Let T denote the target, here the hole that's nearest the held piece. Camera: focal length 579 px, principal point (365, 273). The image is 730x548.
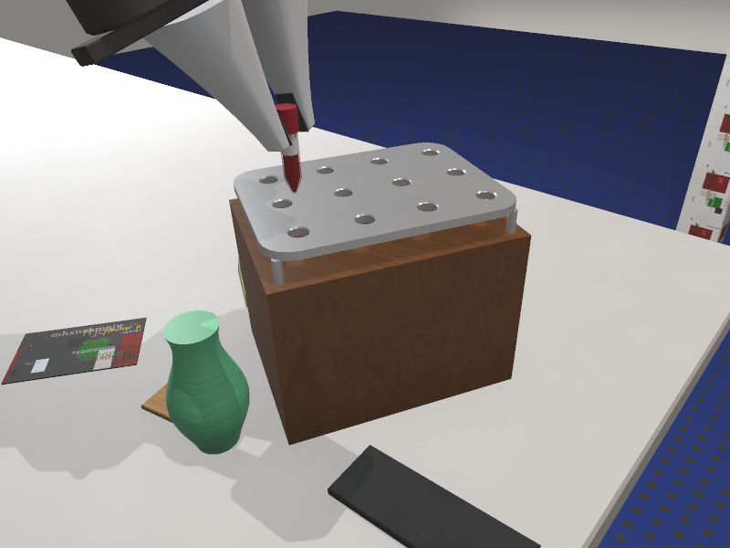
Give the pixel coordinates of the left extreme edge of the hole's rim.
(288, 233)
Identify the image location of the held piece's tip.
(294, 192)
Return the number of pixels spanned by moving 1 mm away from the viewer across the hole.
0.9
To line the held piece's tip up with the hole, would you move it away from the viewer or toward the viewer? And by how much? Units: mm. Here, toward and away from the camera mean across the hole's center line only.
0 mm
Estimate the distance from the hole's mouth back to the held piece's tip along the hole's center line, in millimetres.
21 mm
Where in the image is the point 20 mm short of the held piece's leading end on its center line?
(290, 152)
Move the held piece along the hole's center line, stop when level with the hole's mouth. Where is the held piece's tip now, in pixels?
(298, 231)
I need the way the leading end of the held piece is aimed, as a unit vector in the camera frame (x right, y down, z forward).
[0.03, 0.84, 0.54]
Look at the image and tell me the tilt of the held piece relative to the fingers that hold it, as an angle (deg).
18 degrees
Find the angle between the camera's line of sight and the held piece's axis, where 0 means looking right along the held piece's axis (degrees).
66 degrees
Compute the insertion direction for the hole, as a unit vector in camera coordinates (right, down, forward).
[0.03, 0.84, 0.54]
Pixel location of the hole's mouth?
(298, 232)
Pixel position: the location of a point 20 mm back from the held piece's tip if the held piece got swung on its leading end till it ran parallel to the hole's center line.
(290, 152)
